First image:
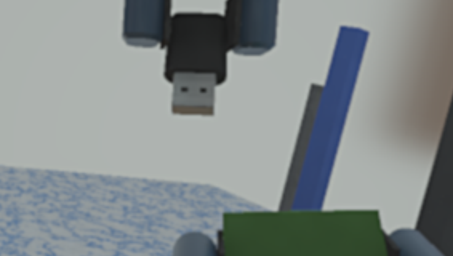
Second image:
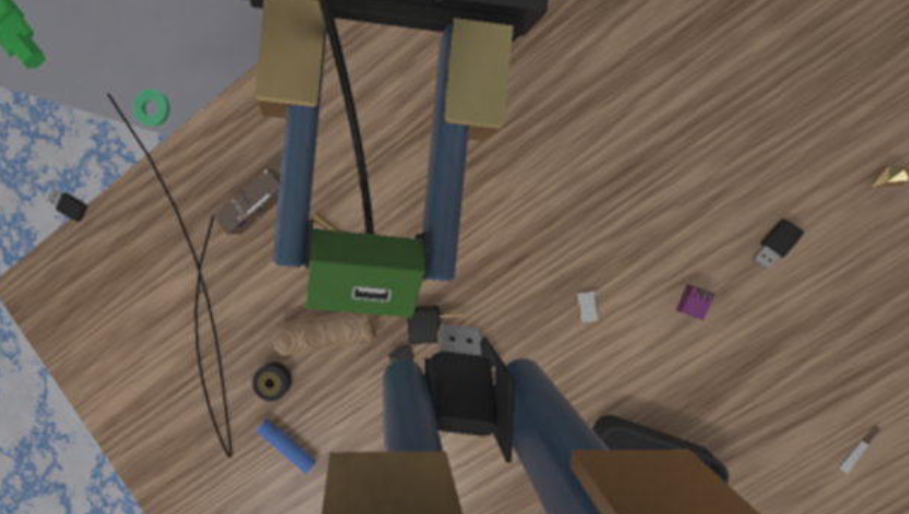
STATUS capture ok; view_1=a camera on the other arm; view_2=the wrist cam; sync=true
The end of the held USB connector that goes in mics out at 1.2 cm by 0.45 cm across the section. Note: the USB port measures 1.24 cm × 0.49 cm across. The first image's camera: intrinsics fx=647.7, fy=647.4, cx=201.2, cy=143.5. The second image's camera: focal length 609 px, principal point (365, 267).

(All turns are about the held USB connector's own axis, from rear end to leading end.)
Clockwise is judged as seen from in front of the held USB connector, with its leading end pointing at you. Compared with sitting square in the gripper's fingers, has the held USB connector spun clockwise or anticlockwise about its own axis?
Anticlockwise
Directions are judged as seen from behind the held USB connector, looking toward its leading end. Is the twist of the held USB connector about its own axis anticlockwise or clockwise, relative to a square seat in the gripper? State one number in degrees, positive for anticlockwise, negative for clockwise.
-8
